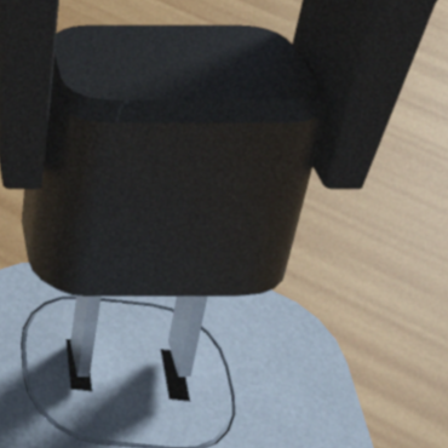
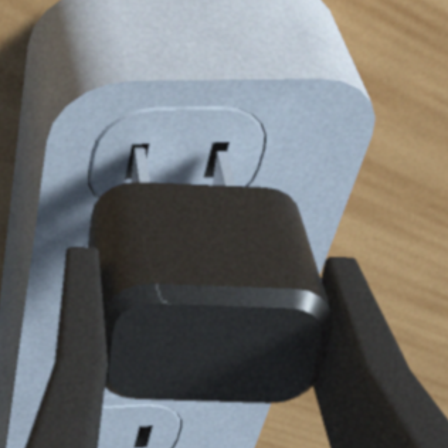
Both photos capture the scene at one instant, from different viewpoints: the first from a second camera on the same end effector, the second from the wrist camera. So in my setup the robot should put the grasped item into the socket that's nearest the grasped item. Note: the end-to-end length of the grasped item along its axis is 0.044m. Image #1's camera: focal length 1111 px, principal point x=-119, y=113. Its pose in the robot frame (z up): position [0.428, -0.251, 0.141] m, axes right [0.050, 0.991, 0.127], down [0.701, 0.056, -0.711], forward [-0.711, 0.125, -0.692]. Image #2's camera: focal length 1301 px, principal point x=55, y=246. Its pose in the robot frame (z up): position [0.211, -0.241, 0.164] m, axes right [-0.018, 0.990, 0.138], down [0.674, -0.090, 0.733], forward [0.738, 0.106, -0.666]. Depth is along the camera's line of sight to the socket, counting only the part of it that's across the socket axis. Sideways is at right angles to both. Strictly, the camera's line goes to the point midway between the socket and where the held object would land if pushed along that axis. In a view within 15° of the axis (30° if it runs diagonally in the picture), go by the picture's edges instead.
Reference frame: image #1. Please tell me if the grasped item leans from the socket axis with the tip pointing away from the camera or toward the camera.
toward
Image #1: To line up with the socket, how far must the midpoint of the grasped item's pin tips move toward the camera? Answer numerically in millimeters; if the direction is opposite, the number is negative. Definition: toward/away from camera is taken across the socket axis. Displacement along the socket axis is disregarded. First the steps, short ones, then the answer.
Image #1: tip at x=129, y=360, socket at x=127, y=369
Image #2: tip at x=178, y=166, socket at x=176, y=160
Let g be the gap along the axis, d the offset away from image #1's camera, and s the offset to the right in image #1
s ≈ -0.3 mm
In image #1 it looks 1.1 mm out along the axis: 0.62 g + 0.79 d = 1.1
In image #2 it looks 0.9 mm out along the axis: 0.72 g - 0.45 d + 0.53 s = 0.9
Solving: g = 1.6 mm, d = 0.2 mm
Final answer: +0.2
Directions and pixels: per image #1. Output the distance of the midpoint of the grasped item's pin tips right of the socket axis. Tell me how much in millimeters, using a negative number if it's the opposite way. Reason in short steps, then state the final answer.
Tip at x=129, y=360, socket at x=127, y=369
Gap along the axis ≈ 1.6 mm
Pushed straight in, it lands at x=125, y=367
Its miss has a component of 2.2 px left
Scale that way ≈ 8.09 px/mm
Offset = 2.2 / 8.09 = 0.3 mm
Final answer: -0.3
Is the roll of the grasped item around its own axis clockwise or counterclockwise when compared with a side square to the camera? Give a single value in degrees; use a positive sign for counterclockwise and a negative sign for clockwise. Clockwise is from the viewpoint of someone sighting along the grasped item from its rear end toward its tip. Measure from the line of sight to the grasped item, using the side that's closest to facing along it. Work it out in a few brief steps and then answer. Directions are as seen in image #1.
Across its tip, its midline runs from x=73, y=360 to x=184, y=360
Square to the camera, that would run from x=73, y=348 to x=185, y=372
So it's rolled about 17° counterclockwise
Final answer: +17
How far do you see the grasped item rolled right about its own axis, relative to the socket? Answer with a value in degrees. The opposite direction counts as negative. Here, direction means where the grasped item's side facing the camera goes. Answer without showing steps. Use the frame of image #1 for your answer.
+1
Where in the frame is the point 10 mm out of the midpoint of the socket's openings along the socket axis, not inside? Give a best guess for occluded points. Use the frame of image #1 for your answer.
x=149, y=324
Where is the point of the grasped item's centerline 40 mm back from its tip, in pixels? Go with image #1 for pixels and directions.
x=173, y=95
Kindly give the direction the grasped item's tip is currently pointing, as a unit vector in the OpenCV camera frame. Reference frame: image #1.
[0.00, 0.84, 0.54]
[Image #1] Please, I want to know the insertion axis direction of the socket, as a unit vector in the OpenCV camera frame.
[-0.13, 0.71, 0.69]
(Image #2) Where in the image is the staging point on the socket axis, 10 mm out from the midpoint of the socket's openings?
x=190, y=206
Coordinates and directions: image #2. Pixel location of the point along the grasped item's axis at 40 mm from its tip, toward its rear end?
x=209, y=332
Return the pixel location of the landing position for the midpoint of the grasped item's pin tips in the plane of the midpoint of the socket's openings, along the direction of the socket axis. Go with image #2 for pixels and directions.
x=176, y=159
